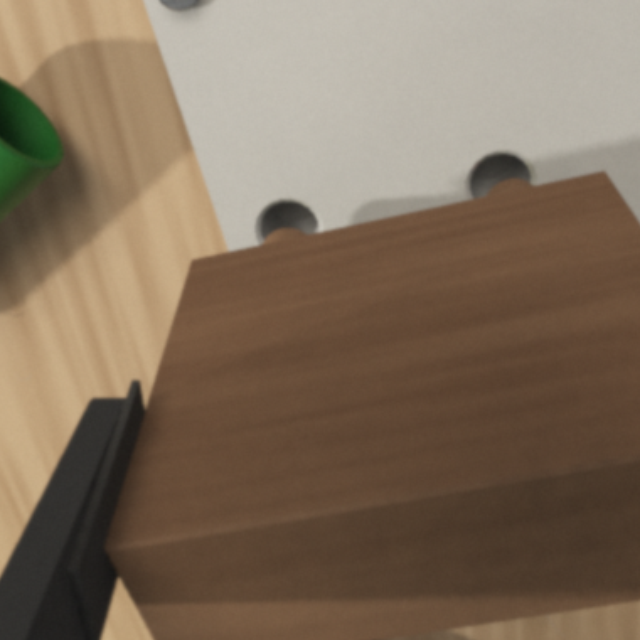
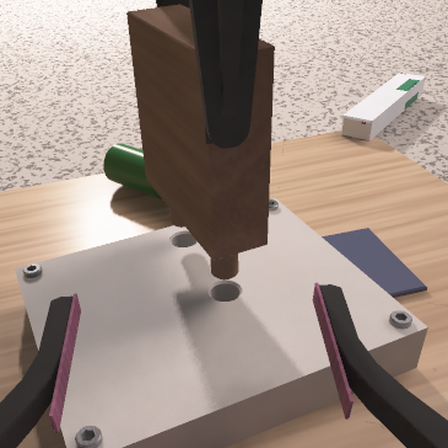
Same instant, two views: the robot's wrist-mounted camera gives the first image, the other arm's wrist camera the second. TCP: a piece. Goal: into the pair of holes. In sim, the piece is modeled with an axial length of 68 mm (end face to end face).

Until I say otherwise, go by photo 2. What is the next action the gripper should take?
It's lined up and straight, so push it straight in.
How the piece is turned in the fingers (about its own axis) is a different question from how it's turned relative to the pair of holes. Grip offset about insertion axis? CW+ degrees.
-12.4°
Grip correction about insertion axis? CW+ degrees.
+12.4°
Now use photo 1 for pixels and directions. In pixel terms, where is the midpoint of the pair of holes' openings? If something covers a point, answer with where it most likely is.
[393, 207]
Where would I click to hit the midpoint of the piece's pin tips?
[398, 228]
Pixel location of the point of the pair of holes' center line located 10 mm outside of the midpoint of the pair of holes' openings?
[396, 235]
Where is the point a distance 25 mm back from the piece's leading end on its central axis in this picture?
[409, 312]
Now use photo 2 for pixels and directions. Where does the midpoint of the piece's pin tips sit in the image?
[202, 245]
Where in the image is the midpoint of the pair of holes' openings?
[203, 263]
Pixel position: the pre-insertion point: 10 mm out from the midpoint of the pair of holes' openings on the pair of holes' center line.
[201, 238]
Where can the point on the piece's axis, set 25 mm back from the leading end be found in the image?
[198, 177]
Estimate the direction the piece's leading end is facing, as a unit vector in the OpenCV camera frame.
[0.04, 0.79, 0.61]
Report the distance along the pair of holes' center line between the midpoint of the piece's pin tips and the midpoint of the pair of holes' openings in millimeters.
7.5 mm
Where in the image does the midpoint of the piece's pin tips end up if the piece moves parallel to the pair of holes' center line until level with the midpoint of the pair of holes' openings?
[203, 263]
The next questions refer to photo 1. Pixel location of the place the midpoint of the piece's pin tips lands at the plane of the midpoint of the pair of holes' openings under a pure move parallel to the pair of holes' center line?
[395, 207]
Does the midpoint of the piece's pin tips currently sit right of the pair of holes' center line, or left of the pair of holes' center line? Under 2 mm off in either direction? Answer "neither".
neither
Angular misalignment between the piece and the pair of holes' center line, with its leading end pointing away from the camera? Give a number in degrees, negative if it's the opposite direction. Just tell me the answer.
+0.1
